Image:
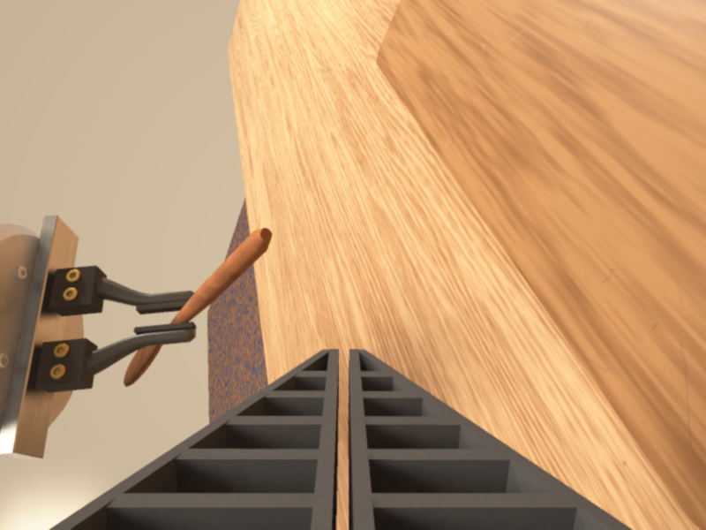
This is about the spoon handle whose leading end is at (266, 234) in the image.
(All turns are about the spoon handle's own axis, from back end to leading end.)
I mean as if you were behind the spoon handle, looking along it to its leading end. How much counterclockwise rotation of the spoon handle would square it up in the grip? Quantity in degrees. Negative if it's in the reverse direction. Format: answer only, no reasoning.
-20
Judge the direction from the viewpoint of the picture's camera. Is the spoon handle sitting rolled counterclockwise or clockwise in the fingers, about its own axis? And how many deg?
clockwise, 20°
